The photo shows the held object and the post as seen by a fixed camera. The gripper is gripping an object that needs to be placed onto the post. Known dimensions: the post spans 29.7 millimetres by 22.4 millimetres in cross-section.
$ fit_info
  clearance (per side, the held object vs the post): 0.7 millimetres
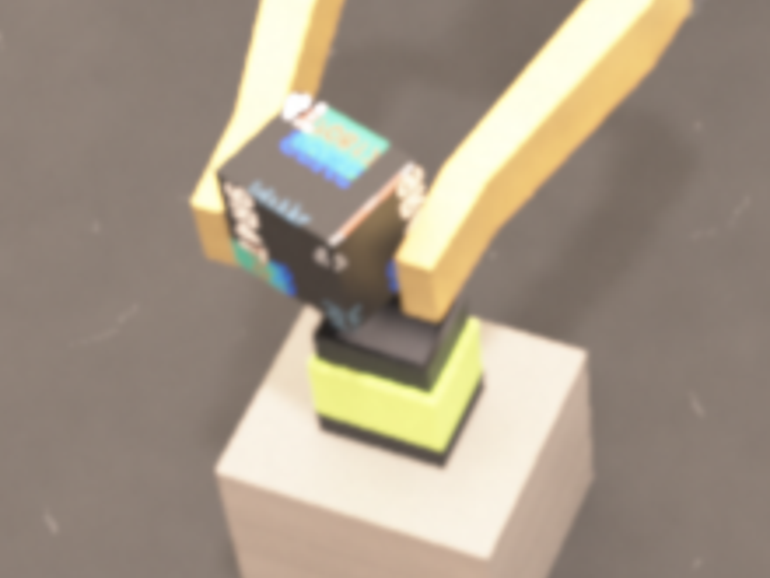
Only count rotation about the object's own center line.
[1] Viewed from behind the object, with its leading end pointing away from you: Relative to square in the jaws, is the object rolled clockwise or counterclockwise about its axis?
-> Clockwise
